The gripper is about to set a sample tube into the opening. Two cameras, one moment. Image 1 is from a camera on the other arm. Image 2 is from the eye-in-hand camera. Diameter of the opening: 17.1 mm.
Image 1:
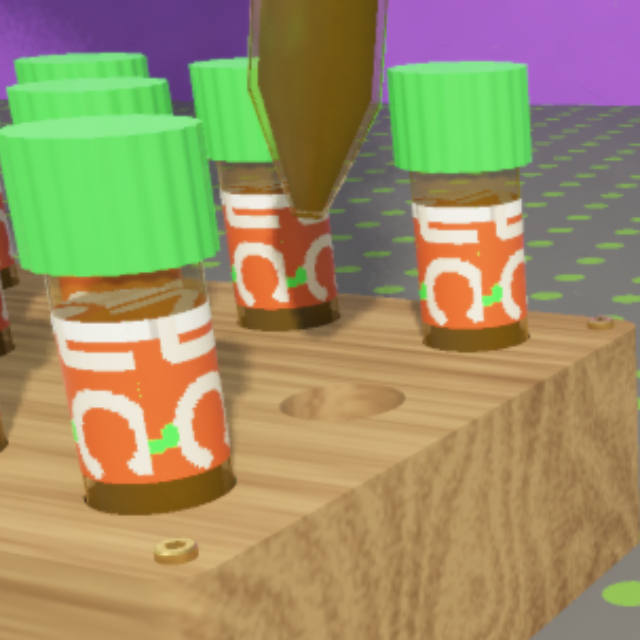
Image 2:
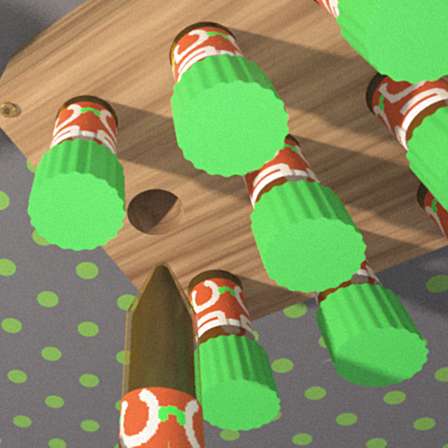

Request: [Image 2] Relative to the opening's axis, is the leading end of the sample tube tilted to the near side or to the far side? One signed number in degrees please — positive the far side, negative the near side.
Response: -8

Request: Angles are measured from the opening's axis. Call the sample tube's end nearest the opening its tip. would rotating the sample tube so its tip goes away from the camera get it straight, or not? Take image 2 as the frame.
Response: yes

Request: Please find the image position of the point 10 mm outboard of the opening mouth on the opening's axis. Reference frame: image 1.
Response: (335, 330)

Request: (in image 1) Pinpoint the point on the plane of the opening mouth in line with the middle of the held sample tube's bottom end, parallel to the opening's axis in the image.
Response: (329, 403)

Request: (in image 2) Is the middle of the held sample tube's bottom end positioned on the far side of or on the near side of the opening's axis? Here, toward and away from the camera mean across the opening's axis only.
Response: Near side

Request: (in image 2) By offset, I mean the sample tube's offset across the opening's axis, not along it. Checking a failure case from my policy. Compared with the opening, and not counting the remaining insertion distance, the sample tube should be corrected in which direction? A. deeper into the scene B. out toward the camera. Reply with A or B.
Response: A

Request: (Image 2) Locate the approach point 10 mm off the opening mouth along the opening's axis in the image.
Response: (157, 234)

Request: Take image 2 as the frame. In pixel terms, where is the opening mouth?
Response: (155, 212)

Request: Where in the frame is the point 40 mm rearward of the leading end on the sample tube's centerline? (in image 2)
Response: (161, 427)

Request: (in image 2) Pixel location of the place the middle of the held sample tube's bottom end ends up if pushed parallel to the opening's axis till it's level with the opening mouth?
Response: (156, 207)

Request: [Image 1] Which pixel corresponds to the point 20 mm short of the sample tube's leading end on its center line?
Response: (317, 54)

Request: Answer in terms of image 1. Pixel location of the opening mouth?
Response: (342, 401)

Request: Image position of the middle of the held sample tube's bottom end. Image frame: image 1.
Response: (308, 215)

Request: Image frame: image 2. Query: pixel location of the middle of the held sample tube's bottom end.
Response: (161, 267)
